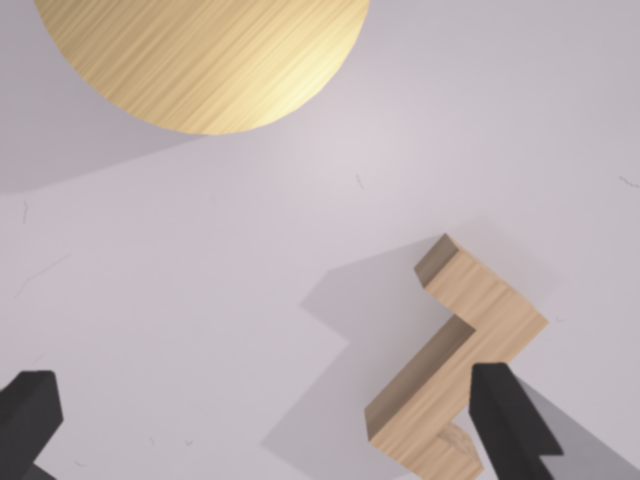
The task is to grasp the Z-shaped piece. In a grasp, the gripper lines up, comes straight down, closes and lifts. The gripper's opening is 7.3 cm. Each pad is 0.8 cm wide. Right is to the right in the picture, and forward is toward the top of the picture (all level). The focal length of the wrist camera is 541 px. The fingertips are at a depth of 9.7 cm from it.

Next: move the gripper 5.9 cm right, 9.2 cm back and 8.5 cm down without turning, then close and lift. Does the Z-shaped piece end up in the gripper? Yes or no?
No
